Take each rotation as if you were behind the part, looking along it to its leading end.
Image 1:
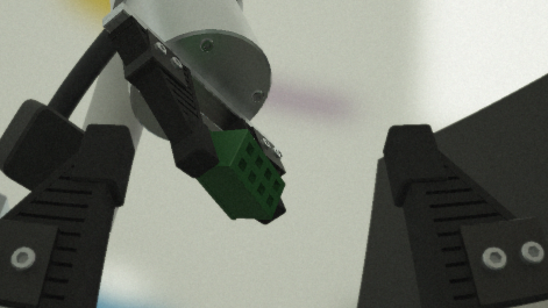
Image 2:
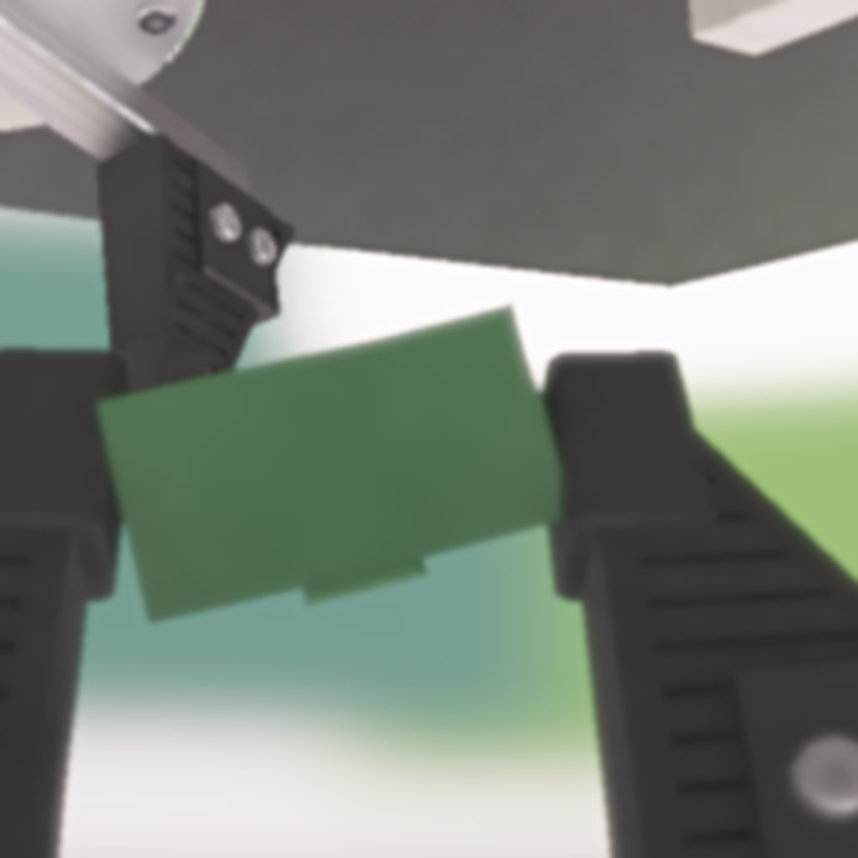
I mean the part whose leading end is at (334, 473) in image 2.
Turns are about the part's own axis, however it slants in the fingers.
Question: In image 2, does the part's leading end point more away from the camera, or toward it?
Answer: Away

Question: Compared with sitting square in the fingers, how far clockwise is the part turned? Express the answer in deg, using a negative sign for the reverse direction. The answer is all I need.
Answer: -14
